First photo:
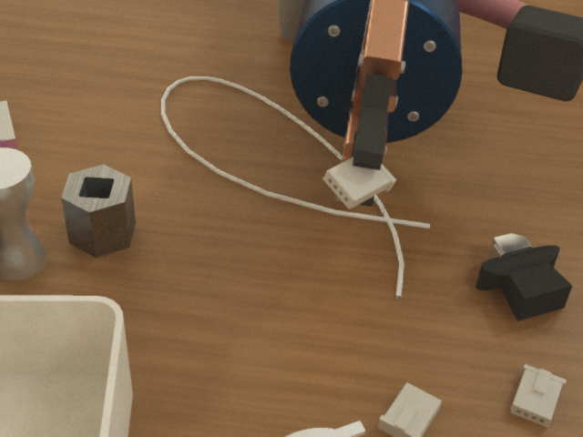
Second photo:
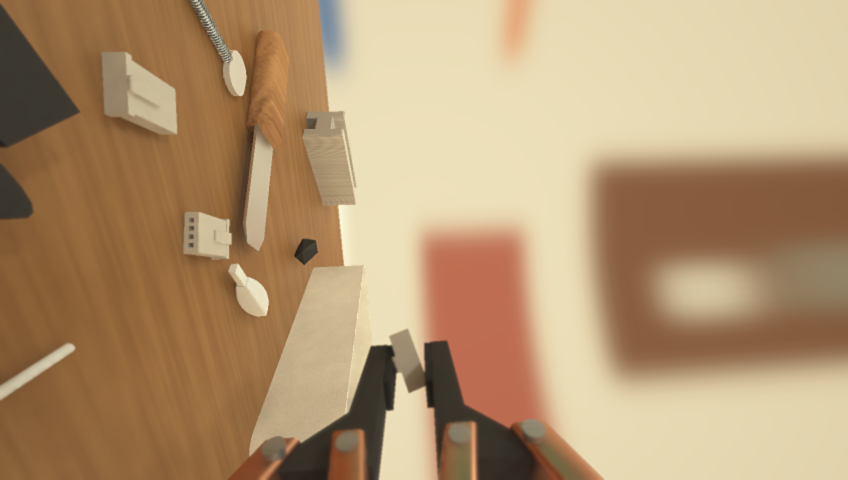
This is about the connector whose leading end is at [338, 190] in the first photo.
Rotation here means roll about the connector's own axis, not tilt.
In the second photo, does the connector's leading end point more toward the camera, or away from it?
Away

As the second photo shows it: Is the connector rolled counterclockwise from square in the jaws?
Yes

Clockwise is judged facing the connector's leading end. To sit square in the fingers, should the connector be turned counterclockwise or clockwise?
Counterclockwise
